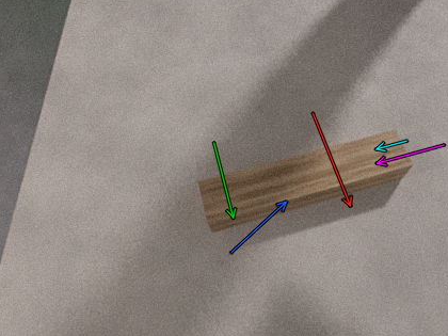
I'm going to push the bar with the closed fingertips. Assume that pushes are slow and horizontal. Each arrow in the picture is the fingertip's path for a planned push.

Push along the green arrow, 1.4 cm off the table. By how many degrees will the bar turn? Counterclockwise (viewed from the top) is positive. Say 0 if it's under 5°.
23
